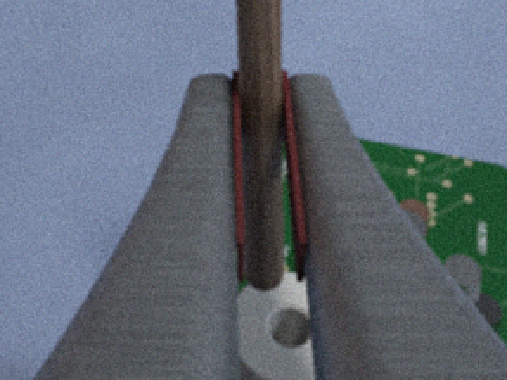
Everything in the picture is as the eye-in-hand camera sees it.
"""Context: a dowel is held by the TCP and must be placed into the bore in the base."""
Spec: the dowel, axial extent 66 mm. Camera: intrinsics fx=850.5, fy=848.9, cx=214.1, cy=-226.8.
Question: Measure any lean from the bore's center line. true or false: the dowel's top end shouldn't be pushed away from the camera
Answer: false
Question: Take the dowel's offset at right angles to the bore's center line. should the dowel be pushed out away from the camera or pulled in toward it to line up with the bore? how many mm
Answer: pulled in toward the camera, 1.5 mm
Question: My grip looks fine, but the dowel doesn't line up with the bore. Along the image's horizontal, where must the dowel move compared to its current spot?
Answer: To the right of it.
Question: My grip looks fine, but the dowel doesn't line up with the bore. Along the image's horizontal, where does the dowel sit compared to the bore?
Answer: To the left of it.
